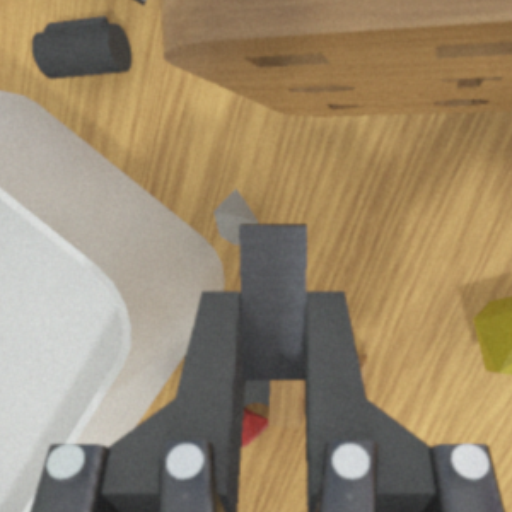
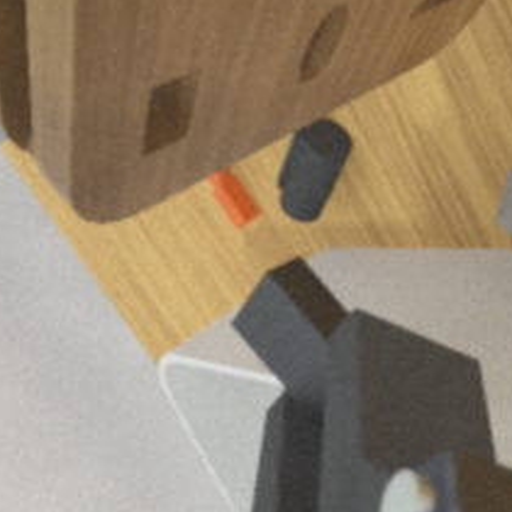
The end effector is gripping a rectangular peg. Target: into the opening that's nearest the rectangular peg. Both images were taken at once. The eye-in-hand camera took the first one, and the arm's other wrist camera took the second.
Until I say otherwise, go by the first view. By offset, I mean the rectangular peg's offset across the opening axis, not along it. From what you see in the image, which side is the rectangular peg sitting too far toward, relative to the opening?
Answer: The left

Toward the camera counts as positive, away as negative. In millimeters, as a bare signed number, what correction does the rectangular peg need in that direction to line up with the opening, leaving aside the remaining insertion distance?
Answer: -6.0
